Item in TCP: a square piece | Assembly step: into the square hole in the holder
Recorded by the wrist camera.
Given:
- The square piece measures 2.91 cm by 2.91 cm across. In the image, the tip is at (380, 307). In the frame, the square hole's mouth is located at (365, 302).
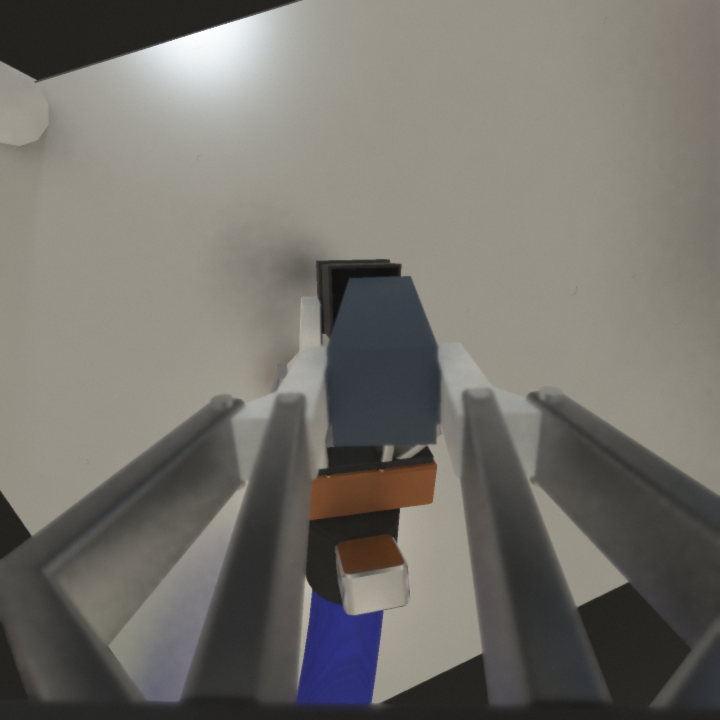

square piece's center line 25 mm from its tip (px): (381, 321)
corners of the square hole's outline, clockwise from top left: (331, 268), (398, 267), (398, 333), (333, 337)
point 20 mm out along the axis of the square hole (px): (375, 307)
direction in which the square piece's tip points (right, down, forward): [0.04, -0.35, 0.93]

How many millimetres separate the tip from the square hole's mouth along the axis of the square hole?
Hard to tell when looking along the axis: about 2 to 25 mm. A side view would settle it.
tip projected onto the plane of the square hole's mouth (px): (378, 305)

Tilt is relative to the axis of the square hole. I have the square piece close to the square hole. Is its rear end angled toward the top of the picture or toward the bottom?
Bottom

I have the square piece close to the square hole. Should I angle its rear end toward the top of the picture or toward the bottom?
Top

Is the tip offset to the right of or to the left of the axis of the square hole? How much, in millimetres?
6.2 mm right

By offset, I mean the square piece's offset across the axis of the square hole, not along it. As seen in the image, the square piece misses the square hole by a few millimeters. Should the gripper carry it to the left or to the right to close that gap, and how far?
To the left, 6.2 mm

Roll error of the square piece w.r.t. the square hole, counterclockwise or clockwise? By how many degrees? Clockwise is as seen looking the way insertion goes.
2° counterclockwise

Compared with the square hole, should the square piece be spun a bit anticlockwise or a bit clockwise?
clockwise

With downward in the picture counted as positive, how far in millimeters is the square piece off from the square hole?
+1.9 mm

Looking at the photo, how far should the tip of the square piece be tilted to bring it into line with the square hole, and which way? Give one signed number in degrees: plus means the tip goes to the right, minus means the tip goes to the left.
-14°

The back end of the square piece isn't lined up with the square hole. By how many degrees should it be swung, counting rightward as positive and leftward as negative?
+14°
